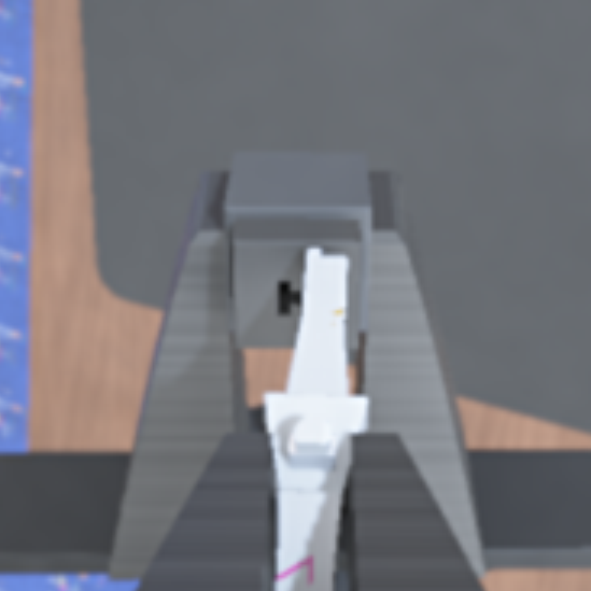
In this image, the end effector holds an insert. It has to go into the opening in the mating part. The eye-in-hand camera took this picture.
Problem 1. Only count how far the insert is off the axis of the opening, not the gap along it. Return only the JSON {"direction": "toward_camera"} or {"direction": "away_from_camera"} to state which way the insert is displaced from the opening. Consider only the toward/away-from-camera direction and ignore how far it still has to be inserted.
{"direction": "toward_camera"}
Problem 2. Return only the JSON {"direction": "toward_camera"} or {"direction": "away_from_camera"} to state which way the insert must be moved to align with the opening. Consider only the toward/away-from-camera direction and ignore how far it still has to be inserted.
{"direction": "away_from_camera"}
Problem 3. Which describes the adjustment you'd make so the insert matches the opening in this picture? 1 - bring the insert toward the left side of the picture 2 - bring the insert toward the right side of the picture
1
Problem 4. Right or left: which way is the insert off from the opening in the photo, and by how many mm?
Right, 3.8 mm
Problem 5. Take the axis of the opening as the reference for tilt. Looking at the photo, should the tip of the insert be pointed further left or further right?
It should be pointed further left.
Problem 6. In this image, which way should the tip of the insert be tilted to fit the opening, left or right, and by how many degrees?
Left, 3 degrees
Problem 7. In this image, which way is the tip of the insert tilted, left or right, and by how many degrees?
Right, 3 degrees
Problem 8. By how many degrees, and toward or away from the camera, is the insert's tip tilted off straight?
19 degrees, toward the camera.
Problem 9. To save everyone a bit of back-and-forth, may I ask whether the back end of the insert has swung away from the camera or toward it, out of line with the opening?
Away
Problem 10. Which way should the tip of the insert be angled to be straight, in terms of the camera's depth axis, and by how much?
Away from the camera, 19°
